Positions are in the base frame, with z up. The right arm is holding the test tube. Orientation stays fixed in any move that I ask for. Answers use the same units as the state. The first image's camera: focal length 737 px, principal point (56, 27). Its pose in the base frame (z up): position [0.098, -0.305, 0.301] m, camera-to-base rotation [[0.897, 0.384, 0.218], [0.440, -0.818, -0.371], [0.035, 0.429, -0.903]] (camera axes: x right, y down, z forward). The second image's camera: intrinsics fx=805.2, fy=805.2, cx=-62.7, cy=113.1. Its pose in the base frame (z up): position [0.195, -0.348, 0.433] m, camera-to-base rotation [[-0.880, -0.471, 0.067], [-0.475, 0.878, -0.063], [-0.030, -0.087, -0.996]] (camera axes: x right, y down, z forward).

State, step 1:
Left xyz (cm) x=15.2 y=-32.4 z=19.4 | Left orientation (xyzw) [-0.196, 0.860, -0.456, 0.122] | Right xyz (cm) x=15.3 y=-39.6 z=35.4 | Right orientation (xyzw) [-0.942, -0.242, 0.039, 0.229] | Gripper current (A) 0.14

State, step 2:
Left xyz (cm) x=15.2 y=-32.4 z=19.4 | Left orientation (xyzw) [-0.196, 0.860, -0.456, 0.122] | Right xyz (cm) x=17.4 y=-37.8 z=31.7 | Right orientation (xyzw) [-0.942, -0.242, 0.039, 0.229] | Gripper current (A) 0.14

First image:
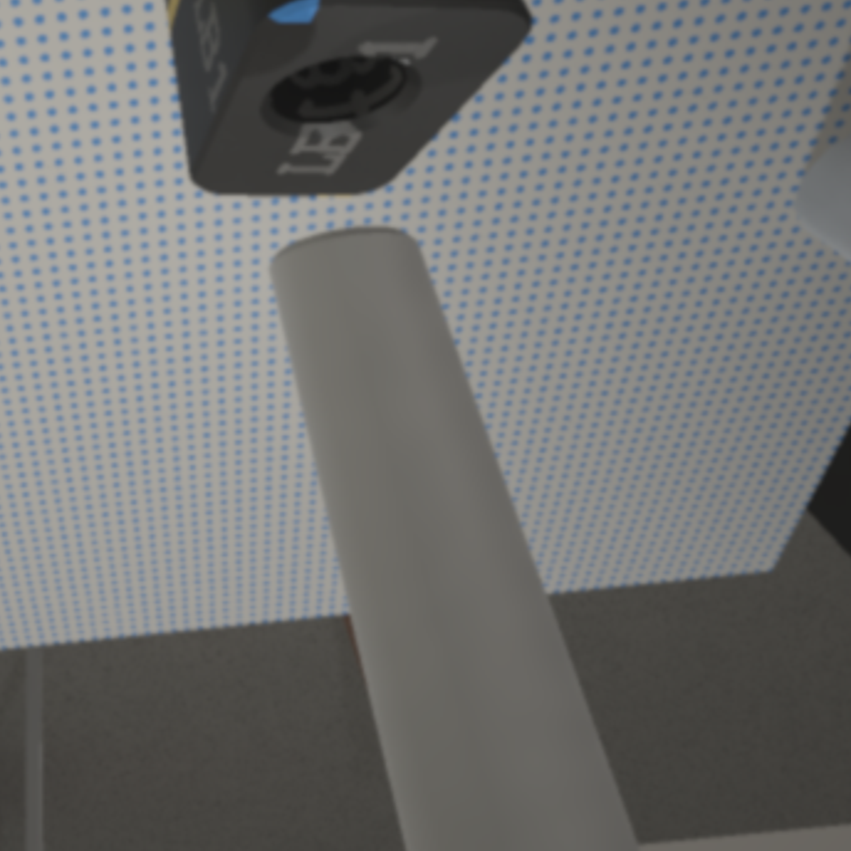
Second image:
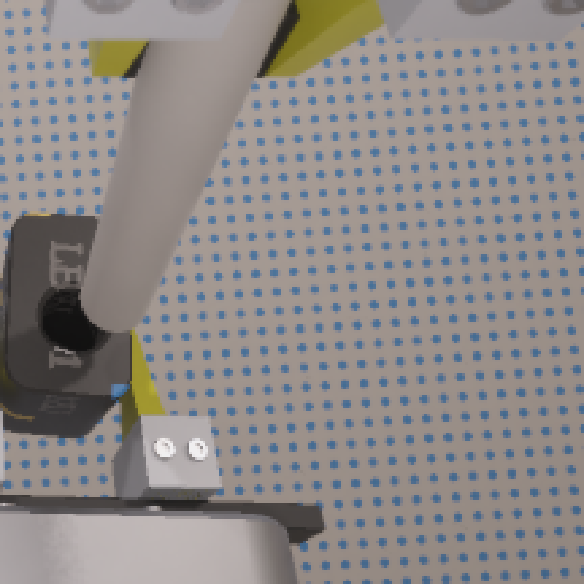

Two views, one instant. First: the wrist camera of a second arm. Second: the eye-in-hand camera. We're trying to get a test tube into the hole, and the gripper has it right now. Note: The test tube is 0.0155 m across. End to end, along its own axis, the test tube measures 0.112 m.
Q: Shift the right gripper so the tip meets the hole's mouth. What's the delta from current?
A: x=0.2 y=0.9 z=-1.9
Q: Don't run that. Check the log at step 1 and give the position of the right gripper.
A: x=15.3 y=-39.6 z=35.4
